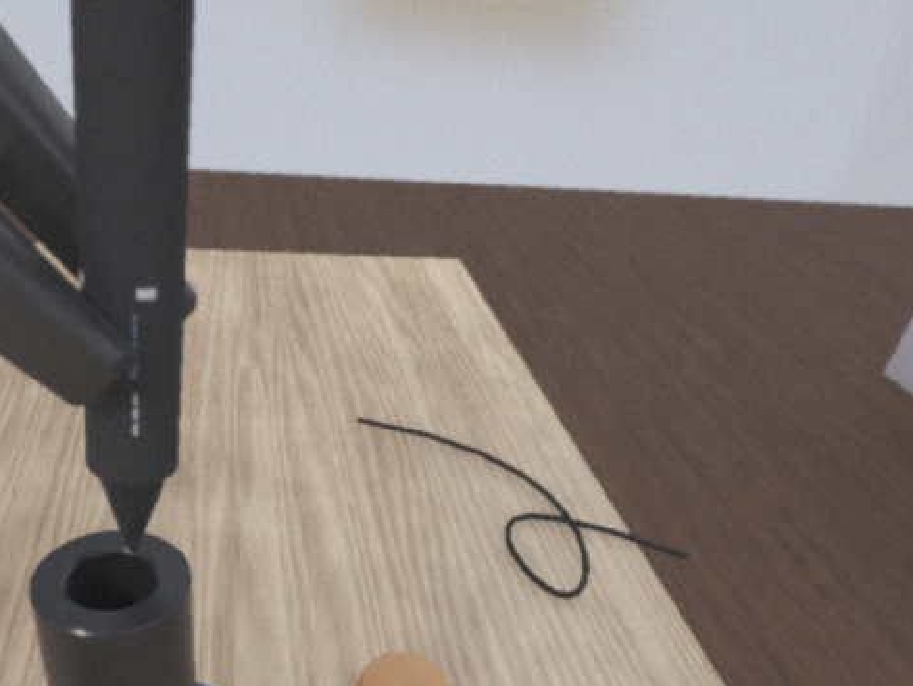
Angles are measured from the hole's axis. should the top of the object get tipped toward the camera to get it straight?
yes

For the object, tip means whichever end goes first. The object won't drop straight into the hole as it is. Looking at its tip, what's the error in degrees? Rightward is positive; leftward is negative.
-4°

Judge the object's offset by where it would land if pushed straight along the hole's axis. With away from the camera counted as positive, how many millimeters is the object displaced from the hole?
3.5 mm

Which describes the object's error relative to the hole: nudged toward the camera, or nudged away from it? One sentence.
It's nudged away from the camera.

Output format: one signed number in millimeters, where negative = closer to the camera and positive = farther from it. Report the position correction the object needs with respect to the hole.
-3.5

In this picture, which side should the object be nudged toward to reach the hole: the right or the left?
It should be nudged toward the left.

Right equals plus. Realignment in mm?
-4.2 mm

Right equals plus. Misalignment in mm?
4.2 mm
